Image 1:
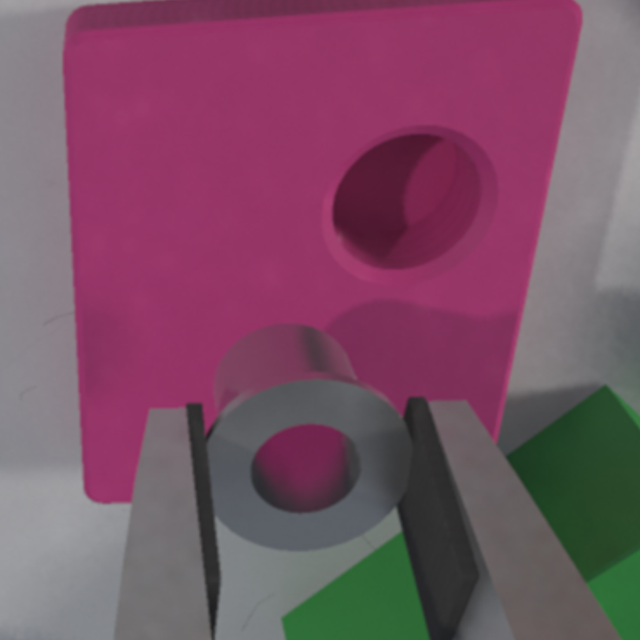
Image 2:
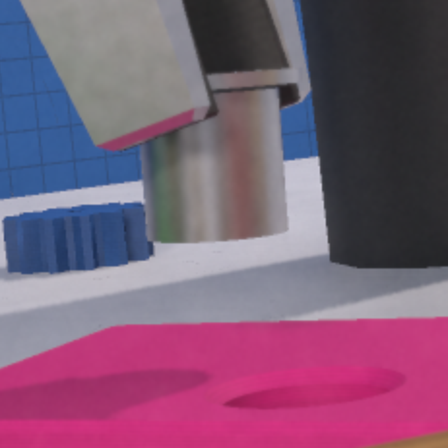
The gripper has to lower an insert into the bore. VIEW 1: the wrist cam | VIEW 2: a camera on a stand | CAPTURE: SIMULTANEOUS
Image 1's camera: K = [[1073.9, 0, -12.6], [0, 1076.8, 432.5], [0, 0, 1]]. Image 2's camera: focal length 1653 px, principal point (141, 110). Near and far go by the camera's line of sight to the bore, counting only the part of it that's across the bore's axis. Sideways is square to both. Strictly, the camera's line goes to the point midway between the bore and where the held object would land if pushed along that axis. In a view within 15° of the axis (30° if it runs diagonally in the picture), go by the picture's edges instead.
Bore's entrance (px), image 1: (408, 208)
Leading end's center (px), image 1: (281, 384)
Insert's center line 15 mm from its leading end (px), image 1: (296, 437)
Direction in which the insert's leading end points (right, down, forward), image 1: [0.09, -0.53, 0.84]
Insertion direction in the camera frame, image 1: [0.08, -0.55, 0.83]
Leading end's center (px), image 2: (217, 234)
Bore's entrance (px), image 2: (304, 386)
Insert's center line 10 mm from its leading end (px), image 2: (212, 164)
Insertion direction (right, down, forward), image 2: [0.10, 0.99, 0.02]
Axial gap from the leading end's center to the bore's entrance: 18 mm
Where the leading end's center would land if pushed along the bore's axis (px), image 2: (230, 357)
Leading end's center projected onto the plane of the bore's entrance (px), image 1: (266, 328)
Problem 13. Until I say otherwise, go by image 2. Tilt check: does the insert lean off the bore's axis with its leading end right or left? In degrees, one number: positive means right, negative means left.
-2
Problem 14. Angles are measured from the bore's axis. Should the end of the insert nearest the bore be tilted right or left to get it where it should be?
right
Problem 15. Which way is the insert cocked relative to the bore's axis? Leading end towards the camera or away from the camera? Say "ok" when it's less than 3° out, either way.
ok
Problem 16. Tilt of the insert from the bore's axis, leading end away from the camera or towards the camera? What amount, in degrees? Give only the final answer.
0°
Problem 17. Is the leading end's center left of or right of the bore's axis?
Left
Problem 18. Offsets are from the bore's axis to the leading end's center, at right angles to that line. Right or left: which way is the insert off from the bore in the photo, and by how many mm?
Left, 10 mm
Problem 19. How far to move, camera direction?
26 mm toward the camera.
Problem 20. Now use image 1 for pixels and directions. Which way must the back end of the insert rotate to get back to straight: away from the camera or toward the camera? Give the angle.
Away from the camera, 2°
